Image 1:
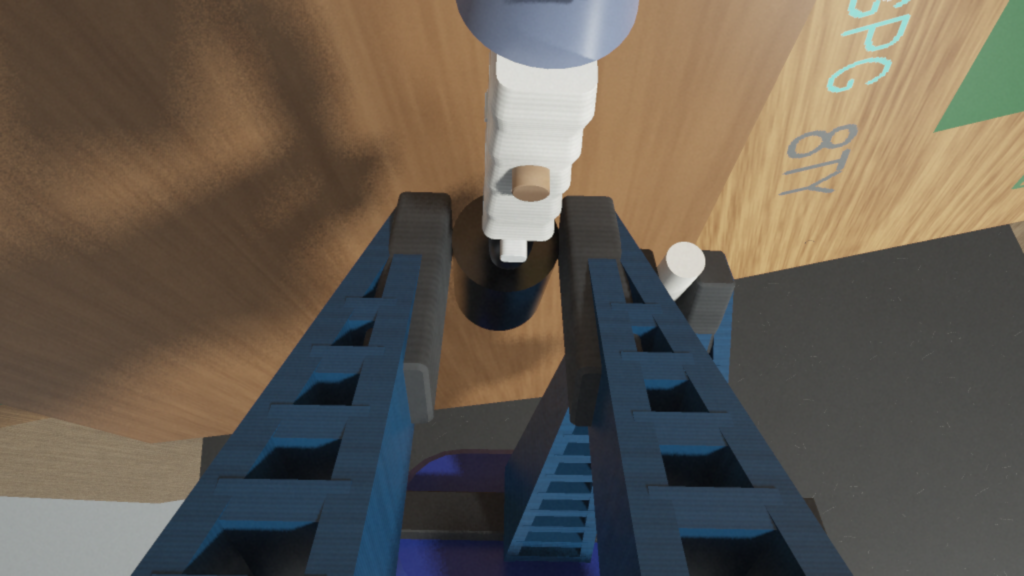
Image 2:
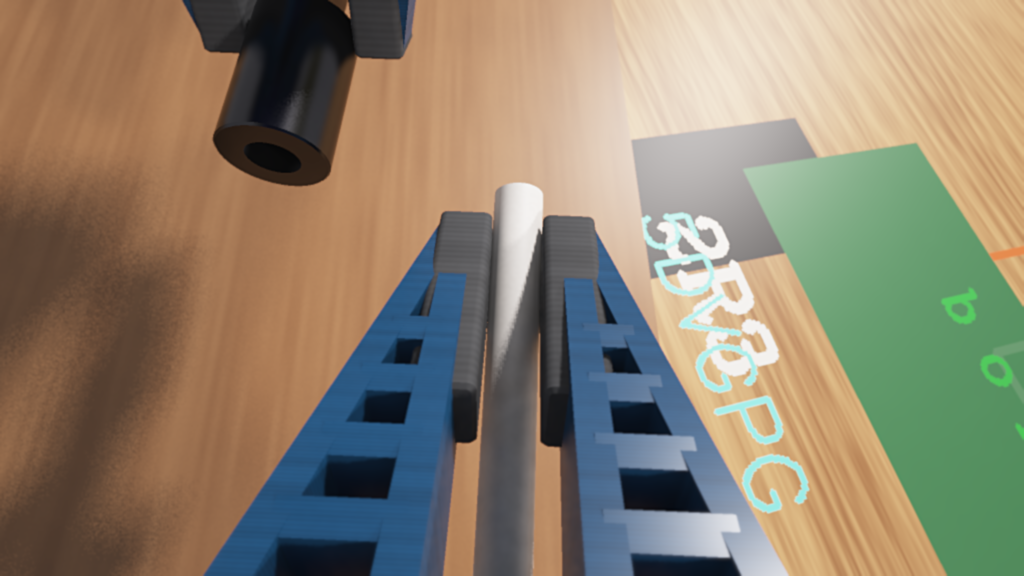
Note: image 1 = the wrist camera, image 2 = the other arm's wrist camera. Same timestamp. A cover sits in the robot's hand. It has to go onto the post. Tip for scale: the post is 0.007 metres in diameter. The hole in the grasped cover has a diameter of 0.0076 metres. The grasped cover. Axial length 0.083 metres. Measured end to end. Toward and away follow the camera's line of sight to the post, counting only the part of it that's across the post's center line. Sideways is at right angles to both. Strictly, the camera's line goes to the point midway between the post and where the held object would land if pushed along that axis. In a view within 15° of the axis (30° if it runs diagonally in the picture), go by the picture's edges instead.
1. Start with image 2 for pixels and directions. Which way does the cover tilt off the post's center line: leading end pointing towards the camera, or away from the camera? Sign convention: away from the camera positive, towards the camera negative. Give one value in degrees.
+1
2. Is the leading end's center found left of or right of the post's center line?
Left
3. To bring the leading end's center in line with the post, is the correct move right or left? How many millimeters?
34.4 mm right
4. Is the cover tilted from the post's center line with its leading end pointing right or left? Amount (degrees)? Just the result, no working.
3° left
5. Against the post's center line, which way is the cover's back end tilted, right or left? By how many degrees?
3° right
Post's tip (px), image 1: (685, 259)
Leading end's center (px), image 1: (498, 288)
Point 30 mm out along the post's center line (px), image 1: (749, 180)
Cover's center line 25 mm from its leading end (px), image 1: (507, 233)
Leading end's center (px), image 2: (272, 158)
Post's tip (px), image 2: (518, 195)
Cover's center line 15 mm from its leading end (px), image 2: (296, 70)
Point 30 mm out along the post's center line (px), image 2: (525, 34)
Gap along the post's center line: 0.5 mm
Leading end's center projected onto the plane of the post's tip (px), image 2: (272, 161)
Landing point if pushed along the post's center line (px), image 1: (498, 289)
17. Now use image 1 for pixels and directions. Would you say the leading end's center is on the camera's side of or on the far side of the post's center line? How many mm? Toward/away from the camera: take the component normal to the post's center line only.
19.2 mm to the camera's side
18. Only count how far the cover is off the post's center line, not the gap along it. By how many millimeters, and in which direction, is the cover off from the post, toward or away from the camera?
19.2 mm toward the camera
